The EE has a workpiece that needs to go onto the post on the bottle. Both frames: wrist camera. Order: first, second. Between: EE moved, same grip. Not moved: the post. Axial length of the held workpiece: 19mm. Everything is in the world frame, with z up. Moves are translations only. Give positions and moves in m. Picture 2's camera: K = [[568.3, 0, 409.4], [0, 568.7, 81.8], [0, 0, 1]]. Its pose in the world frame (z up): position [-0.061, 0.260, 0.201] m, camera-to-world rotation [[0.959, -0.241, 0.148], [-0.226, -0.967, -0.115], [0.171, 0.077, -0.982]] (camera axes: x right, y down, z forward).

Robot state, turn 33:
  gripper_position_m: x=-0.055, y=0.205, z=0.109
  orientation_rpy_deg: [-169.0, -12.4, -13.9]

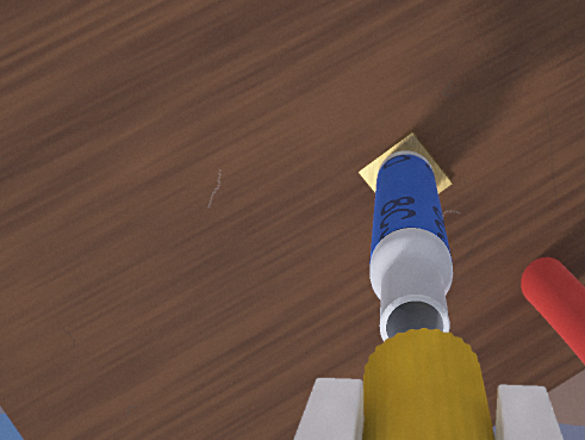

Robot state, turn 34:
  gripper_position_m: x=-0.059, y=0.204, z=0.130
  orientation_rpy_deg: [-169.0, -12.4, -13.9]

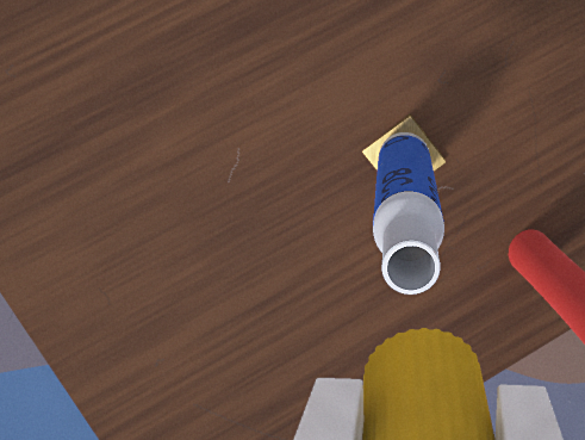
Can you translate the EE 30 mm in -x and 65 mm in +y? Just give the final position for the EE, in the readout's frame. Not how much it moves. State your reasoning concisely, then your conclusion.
Now at x=-0.059, y=0.204, z=0.130
Move by x=-0.030, y=0.065, z=0.000
x: -0.059 - 0.030 = -0.089
y: 0.204 + 0.065 = 0.269
z: 0.130 + 0.000 = 0.130
So: x=-0.089, y=0.269, z=0.130
